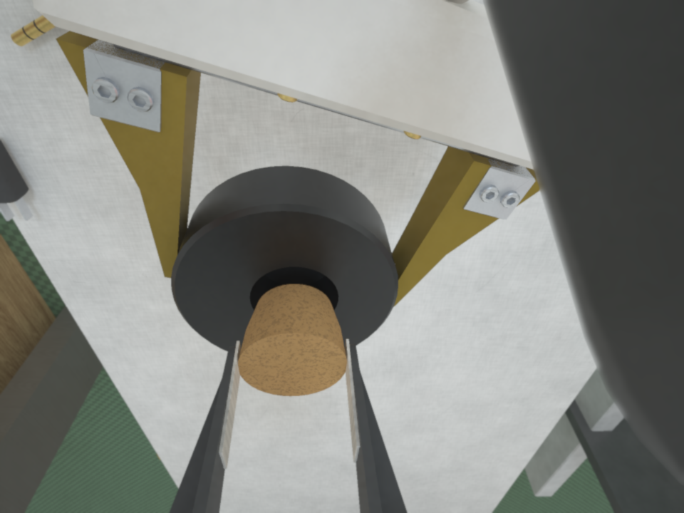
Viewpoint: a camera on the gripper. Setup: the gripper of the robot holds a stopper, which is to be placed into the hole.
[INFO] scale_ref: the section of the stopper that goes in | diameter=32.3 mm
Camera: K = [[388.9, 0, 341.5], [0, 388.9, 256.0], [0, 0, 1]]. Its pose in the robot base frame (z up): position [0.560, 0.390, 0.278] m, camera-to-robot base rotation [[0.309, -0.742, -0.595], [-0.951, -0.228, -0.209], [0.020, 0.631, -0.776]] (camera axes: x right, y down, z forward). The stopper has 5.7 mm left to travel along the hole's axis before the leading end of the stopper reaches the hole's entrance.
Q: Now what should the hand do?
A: It's lined up and straight, so slide it straight in.
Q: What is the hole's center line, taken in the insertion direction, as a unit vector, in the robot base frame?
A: [0.01, 0.06, -1.00]
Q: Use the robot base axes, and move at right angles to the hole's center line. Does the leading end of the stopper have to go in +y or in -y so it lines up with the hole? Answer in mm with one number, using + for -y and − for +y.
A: 0
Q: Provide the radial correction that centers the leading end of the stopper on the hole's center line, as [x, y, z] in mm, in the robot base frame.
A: [-0.1, 0.1, 0.0]
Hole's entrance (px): (294, 299)
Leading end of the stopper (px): (294, 310)
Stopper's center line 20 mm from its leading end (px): (293, 357)
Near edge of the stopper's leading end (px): (295, 284)
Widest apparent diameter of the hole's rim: 89 px
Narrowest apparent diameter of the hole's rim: 60 px
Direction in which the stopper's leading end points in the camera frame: [-0.07, -0.65, 0.76]
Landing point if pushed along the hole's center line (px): (294, 299)
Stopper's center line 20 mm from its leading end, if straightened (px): (293, 357)
